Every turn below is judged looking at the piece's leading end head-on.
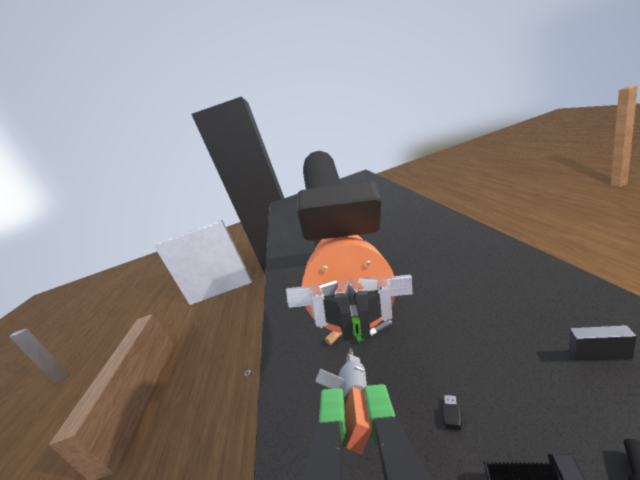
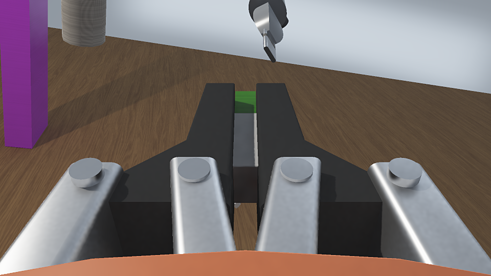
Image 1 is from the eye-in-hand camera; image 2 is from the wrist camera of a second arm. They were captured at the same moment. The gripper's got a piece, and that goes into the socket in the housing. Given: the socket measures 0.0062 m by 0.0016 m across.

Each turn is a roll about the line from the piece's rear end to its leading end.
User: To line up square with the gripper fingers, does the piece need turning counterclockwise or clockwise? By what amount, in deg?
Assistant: clockwise, 28.9°
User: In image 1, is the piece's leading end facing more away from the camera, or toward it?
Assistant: away
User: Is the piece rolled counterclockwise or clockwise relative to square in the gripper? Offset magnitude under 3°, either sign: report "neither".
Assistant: counterclockwise
